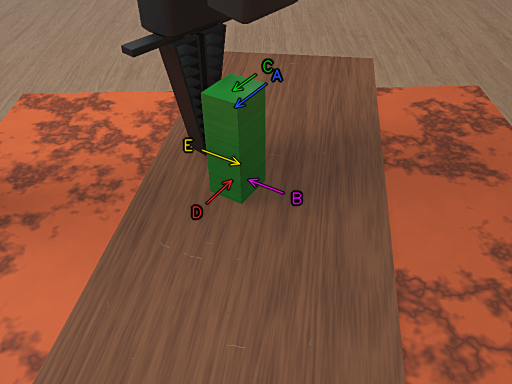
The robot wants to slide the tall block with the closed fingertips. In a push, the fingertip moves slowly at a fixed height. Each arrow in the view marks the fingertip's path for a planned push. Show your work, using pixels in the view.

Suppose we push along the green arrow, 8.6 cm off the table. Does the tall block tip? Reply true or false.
Center of mass: (236, 140)
Path: (255, 74) to (233, 90)
The push is 8.6 cm up, and the edge of the base is 1.9 cm past the center of mass.
Tipping takes table friction over about 0.2, and most tables have more.
Answer: true
